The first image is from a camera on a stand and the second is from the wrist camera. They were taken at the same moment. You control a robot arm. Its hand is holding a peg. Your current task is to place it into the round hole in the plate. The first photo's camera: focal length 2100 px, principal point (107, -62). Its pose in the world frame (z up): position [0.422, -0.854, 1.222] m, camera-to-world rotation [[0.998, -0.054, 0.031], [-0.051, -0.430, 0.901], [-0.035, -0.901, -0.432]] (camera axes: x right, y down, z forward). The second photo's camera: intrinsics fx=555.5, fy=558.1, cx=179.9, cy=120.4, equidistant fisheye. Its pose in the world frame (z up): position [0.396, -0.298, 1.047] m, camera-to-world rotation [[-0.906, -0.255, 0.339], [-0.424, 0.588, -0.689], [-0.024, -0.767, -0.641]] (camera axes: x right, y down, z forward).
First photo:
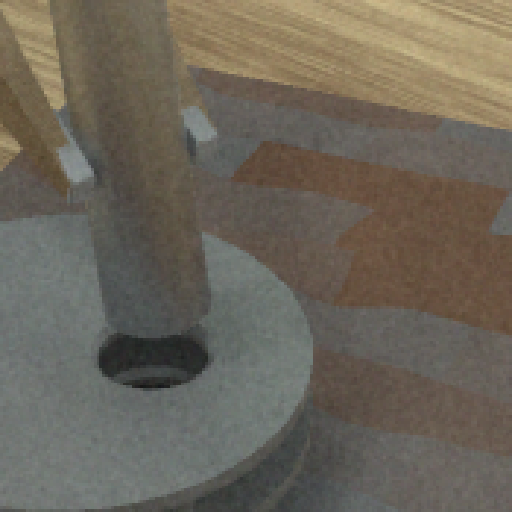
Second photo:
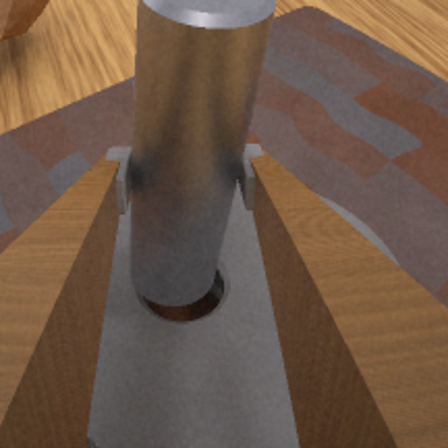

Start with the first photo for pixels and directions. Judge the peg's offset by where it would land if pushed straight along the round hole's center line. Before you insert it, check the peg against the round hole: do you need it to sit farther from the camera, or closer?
Closer
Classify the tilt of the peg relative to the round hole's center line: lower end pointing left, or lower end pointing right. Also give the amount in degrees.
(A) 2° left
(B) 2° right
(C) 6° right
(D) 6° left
C
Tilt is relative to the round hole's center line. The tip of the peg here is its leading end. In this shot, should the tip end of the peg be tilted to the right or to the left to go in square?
It should be tilted to the left.
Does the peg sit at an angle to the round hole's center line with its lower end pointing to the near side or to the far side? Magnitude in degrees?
Far side, 1°
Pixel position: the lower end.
(158, 310)
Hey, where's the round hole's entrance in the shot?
(152, 349)
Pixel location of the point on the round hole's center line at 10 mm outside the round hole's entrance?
(151, 318)
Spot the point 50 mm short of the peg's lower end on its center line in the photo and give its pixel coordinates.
(132, 152)
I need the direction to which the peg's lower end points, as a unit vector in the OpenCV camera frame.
[0.15, 0.88, 0.44]
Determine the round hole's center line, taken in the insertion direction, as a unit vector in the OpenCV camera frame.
[0.04, 0.90, 0.43]
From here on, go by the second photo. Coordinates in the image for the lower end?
(171, 272)
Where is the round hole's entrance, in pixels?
(182, 282)
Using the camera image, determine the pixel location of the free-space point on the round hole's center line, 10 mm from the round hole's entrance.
(181, 266)
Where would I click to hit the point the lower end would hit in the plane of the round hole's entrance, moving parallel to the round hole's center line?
(172, 288)
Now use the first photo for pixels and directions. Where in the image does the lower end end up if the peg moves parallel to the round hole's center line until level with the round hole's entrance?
(159, 341)
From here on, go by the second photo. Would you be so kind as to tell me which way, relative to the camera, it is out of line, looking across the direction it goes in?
Toward the camera
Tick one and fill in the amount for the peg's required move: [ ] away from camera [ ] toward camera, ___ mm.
Away from camera, 2.2 mm
